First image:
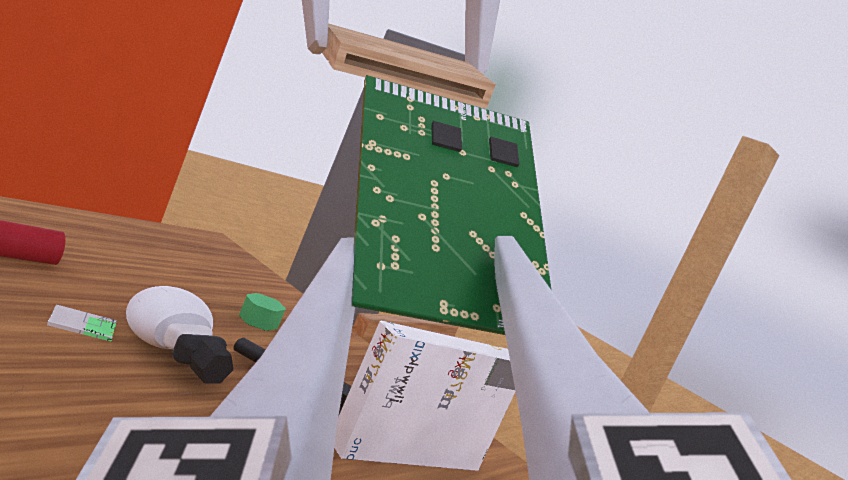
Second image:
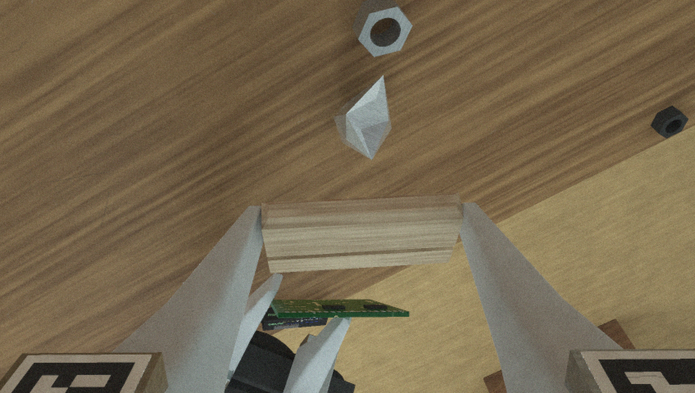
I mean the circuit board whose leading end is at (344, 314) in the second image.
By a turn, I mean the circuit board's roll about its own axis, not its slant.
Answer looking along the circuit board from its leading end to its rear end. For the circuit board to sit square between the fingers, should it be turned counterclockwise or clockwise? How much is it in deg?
clockwise, 22 deg
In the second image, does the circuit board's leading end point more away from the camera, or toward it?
toward
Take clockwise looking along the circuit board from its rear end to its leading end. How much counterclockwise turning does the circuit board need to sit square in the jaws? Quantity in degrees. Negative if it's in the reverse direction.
22
